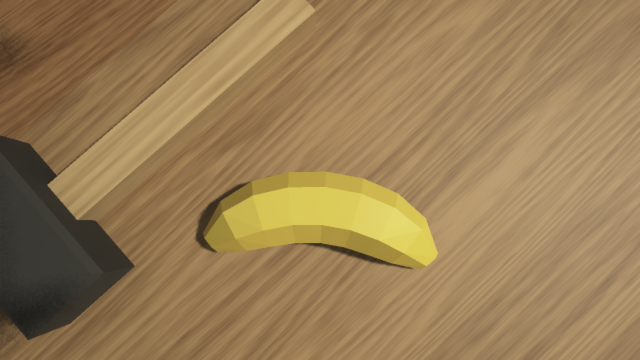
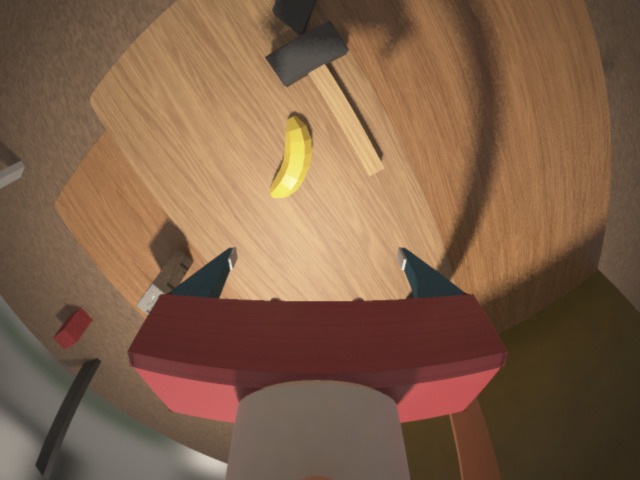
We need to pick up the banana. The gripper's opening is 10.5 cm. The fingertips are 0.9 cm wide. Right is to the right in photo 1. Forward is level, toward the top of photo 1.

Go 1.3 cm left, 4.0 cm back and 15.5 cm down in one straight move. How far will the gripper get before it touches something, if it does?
All the way
